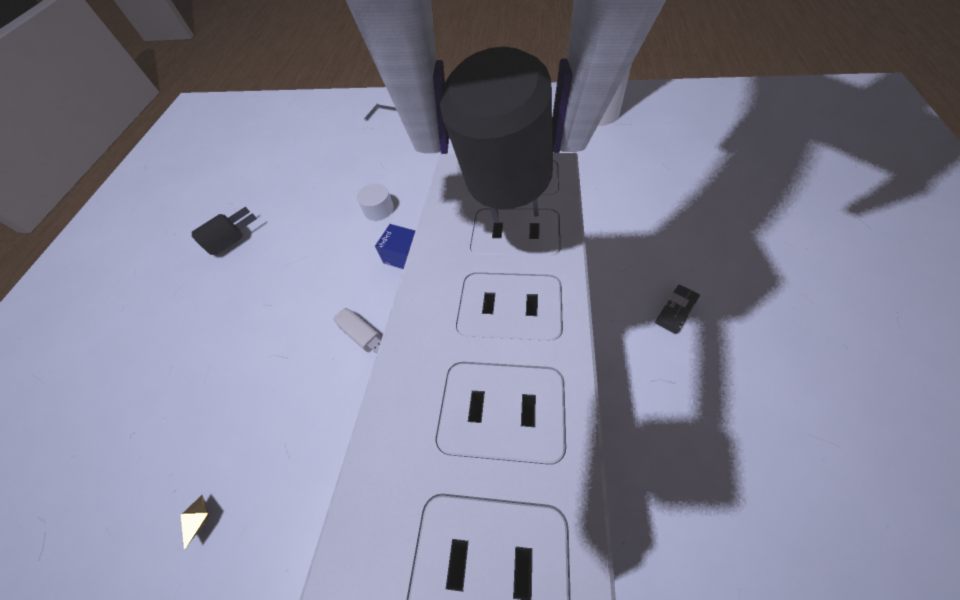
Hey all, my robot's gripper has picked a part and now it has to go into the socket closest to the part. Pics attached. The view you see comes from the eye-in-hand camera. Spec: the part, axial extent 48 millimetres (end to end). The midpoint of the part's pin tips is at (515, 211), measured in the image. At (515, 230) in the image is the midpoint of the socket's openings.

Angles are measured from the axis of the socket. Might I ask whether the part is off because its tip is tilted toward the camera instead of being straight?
No

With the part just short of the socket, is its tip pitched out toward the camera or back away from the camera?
Back away from the camera

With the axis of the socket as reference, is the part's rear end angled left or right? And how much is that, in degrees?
6° left

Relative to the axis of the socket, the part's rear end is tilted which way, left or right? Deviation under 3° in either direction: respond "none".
left

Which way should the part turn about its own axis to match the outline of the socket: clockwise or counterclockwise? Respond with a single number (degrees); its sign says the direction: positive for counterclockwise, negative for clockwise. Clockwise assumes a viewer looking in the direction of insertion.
-6

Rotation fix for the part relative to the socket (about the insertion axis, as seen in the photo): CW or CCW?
CW

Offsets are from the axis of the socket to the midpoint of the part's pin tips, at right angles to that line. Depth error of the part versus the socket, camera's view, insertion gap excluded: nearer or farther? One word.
nearer

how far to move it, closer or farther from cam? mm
farther, 2.8 mm
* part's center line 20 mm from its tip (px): (508, 170)
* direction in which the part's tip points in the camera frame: [0.19, 0.35, 0.92]

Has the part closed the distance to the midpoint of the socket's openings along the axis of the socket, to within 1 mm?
no
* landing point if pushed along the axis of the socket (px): (515, 236)
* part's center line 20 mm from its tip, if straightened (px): (515, 154)
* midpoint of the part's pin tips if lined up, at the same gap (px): (515, 205)
